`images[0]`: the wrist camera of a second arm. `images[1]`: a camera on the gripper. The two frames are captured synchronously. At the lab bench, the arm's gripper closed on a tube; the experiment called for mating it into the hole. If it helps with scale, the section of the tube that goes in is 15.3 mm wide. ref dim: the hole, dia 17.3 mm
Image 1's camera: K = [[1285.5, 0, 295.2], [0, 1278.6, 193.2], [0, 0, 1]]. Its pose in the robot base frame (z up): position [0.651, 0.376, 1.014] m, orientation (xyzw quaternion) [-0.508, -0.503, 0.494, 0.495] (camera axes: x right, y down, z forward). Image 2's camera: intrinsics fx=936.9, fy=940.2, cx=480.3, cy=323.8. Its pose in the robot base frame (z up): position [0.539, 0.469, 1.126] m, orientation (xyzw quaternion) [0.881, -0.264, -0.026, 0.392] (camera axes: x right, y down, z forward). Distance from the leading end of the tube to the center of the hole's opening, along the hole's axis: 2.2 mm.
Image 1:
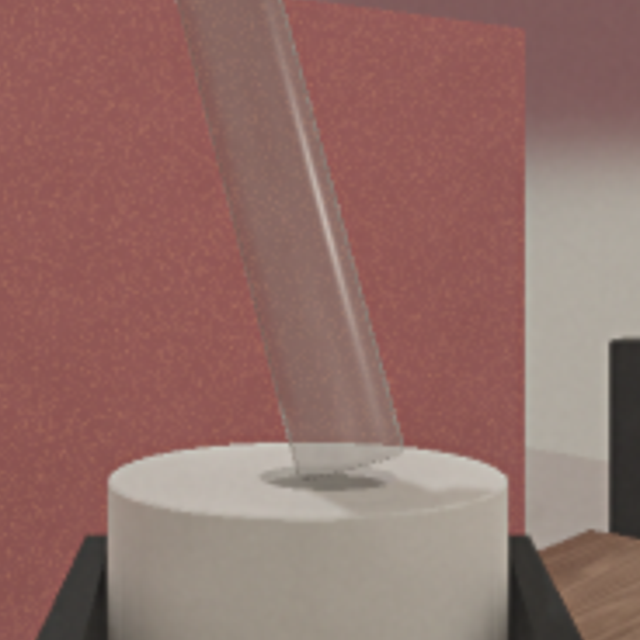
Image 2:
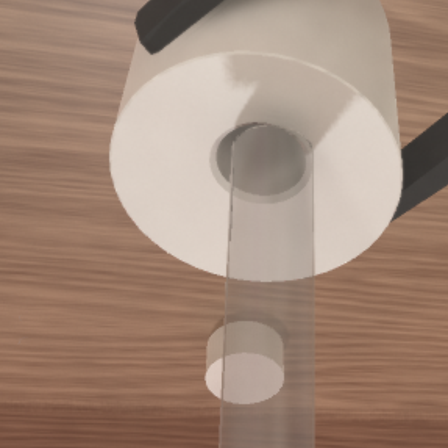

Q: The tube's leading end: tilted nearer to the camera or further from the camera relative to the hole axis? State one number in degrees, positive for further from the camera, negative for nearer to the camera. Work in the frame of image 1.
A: -10

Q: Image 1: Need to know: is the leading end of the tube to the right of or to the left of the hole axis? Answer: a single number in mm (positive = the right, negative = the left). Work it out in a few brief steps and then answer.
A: Leading end at (352, 468), hole at (328, 477)
Gap along the axis ≈ 2.2 mm
Pushed straight in, it lands at (352, 484)
Its miss has a component of 24.5 px to the right
Scale that way ≈ 7.17 px/mm
Offset = 24.5 / 7.17 = 3.4 mm
Answer: 3.4

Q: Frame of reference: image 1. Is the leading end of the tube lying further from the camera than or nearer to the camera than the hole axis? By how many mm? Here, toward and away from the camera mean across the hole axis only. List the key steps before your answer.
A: Image 1: leading end at (352, 468), hole at (328, 477)
Image 2: leading end at (273, 147), hole at (261, 164)
Let g be the gap along the axis, d the offset away from image 1's camera, and s the offset to the right in image 1
s ≈ 3.4 mm
In image 1 it looks 1.2 mm out along the axis: 0.98 g + 0.18 d = 1.2
In image 2 it looks 2.0 mm across the axis (right is positive): -0.77 d - 0.64 s = 2.0
Solving: g = 2.2 mm, d = -5.4 mm
Answer: 5.4 mm nearer

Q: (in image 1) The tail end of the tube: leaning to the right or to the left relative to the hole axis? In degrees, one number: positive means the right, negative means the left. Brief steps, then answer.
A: Leading end at (352, 468)
50 mm back along its center line: (263, 129)
If it were straight, that would be at (352, 107)
The difference has a component of 90.3 px to the left
At about 7.04 px/mm, that's 90.3 / 7.04 = 12.8 mm
Its tail end leans asin(12.8 / 50) = 15° that way, so its leading end points to the right
Answer: -15

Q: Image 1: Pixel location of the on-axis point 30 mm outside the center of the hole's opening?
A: (327, 266)

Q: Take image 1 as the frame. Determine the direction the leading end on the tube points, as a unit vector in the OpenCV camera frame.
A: [0.25, 0.95, -0.20]

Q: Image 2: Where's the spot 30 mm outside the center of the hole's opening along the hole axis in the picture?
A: (253, 269)

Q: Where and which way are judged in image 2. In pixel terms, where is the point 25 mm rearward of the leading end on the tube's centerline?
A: (271, 261)

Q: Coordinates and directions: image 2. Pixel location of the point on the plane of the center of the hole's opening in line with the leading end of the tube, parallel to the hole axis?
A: (273, 140)

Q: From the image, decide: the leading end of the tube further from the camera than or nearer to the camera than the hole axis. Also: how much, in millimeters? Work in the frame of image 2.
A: 6.1 mm nearer

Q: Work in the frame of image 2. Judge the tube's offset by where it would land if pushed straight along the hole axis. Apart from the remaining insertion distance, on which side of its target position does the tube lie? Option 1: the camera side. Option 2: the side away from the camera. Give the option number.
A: 1

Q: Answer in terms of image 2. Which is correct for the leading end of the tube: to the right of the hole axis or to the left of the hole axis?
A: right

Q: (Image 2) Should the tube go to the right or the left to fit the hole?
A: It should go to the left.
